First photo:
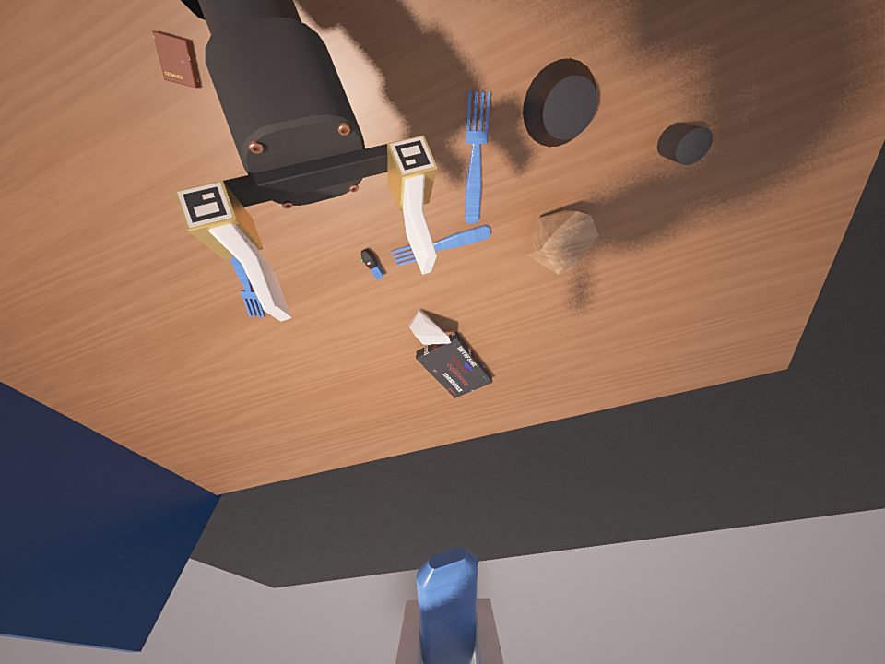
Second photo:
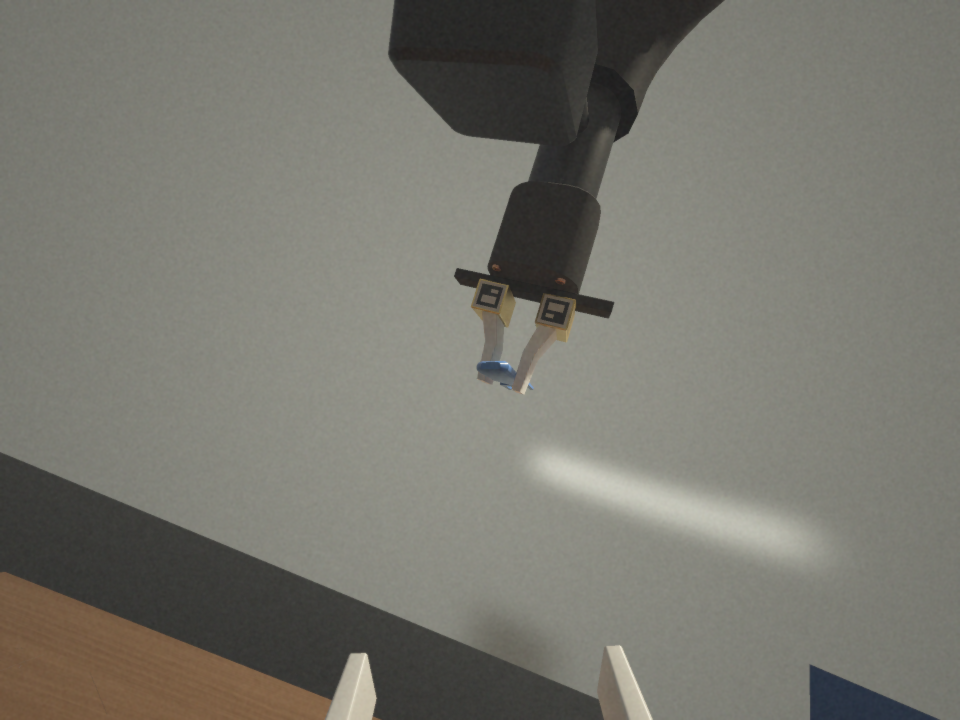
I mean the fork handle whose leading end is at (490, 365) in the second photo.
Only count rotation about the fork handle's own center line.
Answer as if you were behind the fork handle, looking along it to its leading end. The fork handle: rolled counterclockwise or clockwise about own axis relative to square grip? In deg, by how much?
17 deg clockwise
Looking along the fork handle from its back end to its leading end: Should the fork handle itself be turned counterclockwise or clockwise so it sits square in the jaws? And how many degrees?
17 deg counterclockwise
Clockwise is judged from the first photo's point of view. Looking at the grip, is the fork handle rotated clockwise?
No
